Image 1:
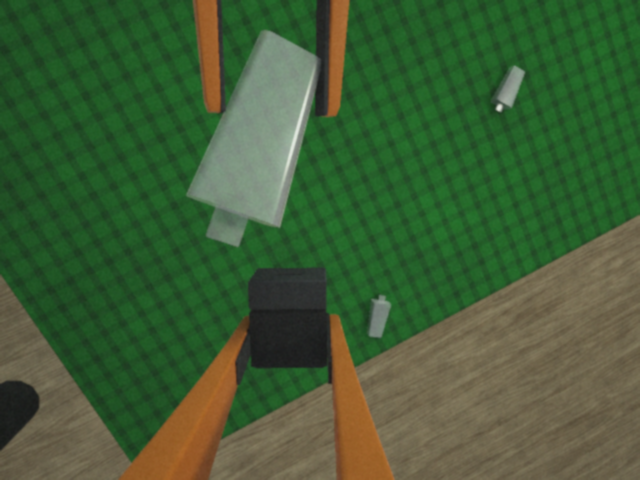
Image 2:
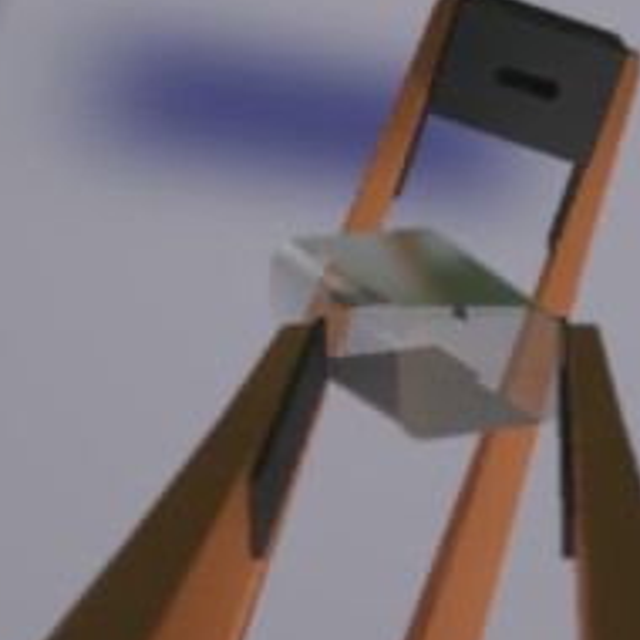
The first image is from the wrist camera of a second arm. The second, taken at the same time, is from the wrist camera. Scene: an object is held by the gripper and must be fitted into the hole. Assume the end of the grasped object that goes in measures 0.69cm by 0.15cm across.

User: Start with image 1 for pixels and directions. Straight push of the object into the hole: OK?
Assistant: No. Swing the object's rear end 21 degrees left and 9 degrees to the near side, pivoting on its tip. Twist it 19 degrees clockwise, as seen from its rear end. Move the object 1.50 cm right and 2.25 cm to the far side. Then slide it straight in.

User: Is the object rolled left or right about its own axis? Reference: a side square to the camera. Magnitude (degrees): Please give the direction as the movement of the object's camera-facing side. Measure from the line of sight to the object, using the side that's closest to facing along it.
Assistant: right, 7 degrees
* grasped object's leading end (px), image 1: (222, 241)
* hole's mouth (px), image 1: (289, 273)
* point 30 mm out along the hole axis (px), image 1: (286, 159)
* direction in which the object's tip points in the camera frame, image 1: [-0.32, 0.95, -0.06]
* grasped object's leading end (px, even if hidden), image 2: (347, 282)
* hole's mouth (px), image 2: (527, 82)
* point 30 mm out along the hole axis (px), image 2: (526, 123)
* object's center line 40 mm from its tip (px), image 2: (477, 370)
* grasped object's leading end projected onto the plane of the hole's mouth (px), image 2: (363, 251)
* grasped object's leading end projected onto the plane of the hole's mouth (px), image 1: (225, 303)

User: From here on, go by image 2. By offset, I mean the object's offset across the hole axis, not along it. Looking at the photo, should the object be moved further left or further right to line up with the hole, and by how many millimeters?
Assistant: Further right, 18.8 mm

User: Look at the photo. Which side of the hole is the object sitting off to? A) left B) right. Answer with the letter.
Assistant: A
